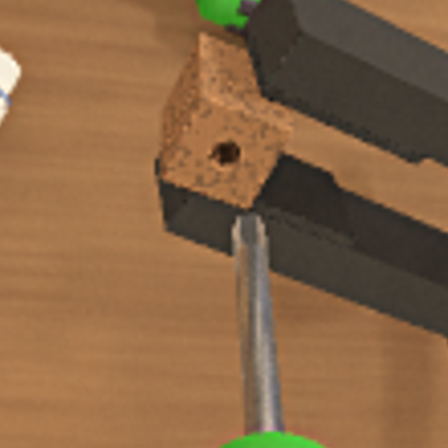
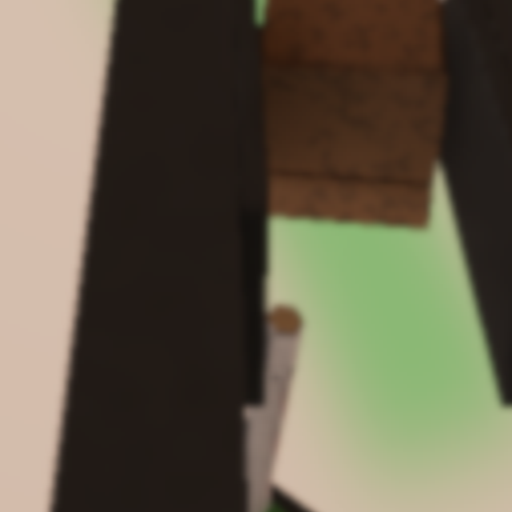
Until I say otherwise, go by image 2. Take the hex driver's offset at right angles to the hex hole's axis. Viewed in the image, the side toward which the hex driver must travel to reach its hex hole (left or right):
Right
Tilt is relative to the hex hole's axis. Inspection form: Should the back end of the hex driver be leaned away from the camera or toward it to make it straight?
The back end should be leaned 3° toward the camera.
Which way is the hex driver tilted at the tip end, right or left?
Right
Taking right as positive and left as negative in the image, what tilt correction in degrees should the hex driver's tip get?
-5°
